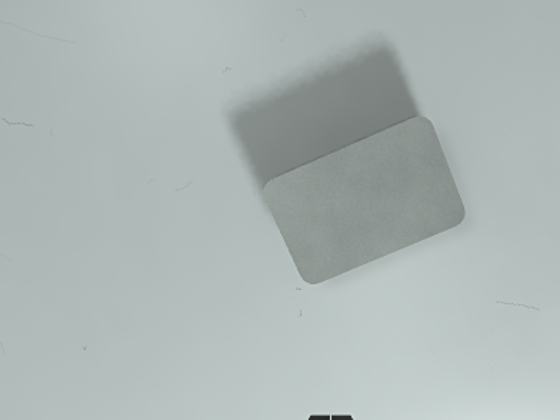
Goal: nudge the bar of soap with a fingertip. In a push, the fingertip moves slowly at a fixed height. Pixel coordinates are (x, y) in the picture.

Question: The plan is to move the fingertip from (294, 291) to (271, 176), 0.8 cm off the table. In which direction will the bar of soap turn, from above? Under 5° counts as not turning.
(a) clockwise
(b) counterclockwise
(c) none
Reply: a
